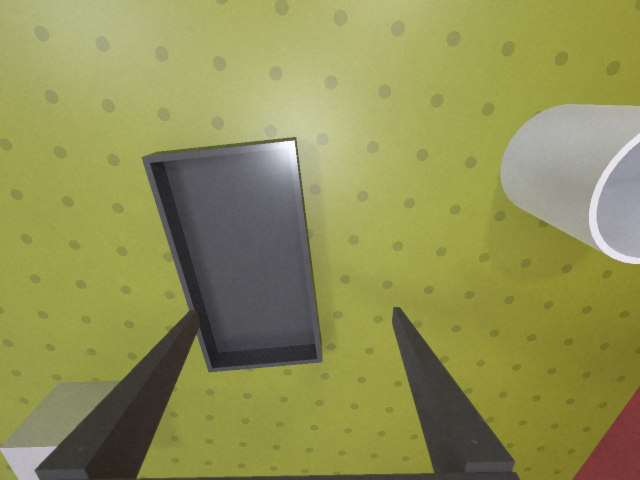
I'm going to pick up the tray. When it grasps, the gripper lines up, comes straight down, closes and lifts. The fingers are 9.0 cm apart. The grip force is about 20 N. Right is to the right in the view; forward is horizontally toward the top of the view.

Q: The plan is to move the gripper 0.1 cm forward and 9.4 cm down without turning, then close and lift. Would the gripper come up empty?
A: No

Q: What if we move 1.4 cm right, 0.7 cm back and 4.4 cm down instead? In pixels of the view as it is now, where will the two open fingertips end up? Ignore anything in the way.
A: (248, 281) and (399, 279)

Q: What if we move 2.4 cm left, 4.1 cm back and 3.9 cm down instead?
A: (189, 333) and (334, 332)

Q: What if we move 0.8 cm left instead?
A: (180, 317) and (374, 314)

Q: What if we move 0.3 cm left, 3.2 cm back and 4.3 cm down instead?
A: (224, 317) and (369, 315)
